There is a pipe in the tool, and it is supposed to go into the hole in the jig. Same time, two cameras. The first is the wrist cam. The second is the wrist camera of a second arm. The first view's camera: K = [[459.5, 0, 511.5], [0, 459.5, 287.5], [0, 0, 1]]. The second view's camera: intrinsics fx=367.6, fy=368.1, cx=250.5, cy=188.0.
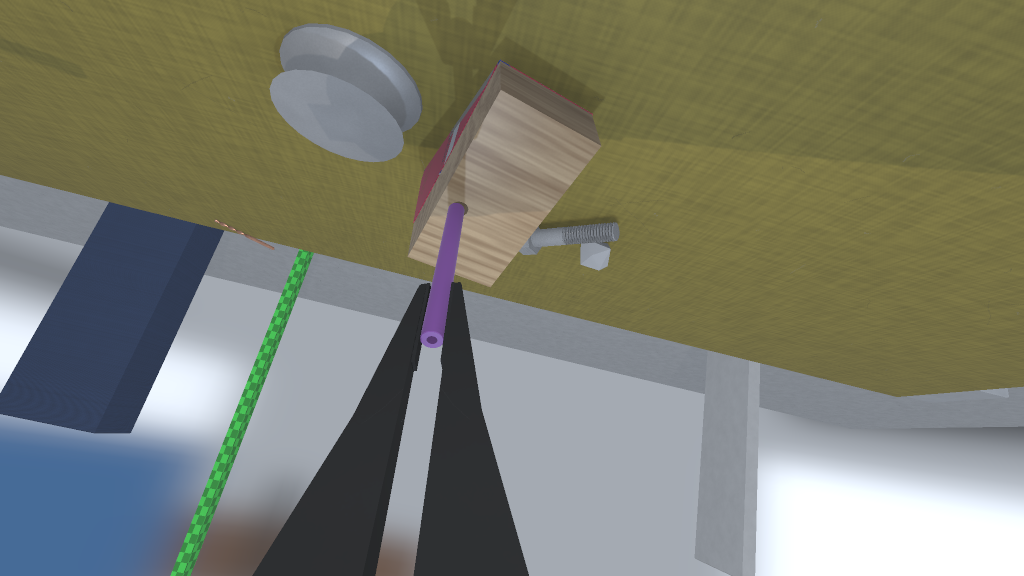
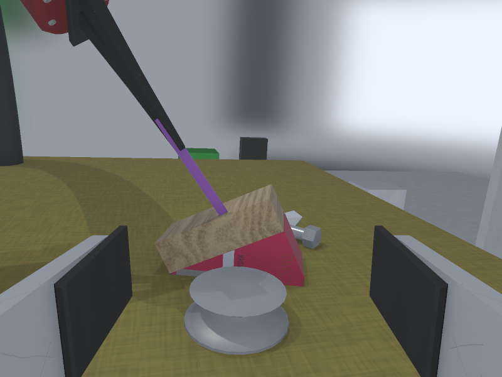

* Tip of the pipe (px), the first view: (456, 210)
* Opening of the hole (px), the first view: (459, 208)
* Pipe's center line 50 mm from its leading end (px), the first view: (444, 275)
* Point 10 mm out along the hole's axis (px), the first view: (458, 222)
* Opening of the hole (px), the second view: (222, 213)
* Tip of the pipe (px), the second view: (223, 212)
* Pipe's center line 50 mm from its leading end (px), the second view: (186, 158)
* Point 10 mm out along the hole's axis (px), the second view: (217, 201)
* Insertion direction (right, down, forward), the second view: [0.39, 0.90, 0.19]
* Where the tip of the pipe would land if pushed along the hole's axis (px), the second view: (223, 213)
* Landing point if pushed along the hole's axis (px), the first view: (456, 209)
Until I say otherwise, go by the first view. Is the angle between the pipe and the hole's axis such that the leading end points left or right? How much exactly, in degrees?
Right, 2 deg
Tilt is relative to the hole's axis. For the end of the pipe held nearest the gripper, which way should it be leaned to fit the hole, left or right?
right
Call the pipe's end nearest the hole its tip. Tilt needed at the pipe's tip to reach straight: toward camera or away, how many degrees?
Toward, 9°
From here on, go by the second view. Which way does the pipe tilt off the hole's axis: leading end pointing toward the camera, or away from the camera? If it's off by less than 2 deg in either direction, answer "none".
Away
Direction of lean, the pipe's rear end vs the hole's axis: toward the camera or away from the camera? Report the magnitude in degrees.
Toward, 3 deg
